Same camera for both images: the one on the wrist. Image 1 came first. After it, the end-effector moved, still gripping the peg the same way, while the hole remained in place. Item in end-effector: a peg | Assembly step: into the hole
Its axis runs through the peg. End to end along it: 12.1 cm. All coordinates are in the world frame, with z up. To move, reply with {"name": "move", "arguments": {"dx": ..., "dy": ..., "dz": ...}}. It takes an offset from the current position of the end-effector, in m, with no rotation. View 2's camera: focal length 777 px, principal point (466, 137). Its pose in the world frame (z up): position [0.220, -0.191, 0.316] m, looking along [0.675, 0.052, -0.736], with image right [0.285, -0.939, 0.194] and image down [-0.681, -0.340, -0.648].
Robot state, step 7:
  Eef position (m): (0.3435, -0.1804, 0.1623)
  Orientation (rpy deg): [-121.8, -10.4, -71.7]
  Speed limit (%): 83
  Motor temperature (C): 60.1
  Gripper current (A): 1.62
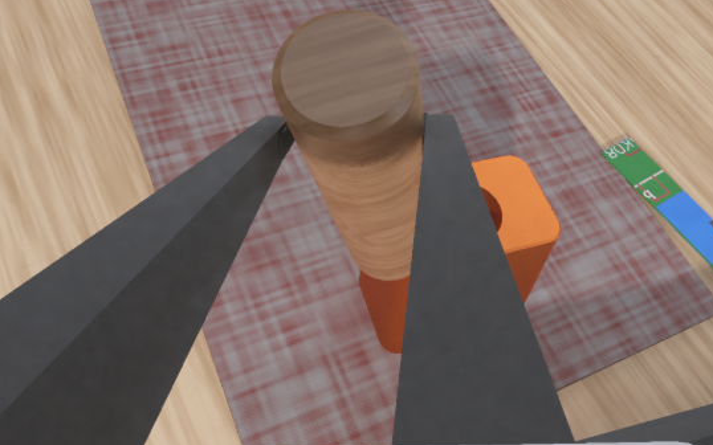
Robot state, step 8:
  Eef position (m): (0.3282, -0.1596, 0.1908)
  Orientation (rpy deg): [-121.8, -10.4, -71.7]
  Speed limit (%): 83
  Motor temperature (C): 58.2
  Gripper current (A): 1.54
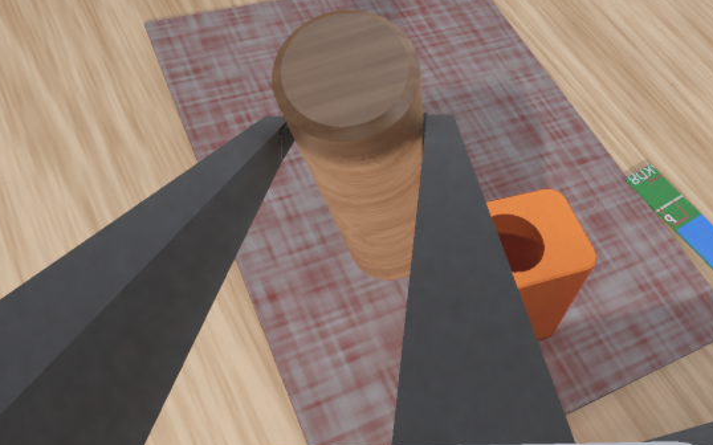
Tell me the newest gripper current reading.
1.54 A

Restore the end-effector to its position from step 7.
{"name": "move", "arguments": {"dx": 0.0153, "dy": -0.0208, "dz": -0.0285}}
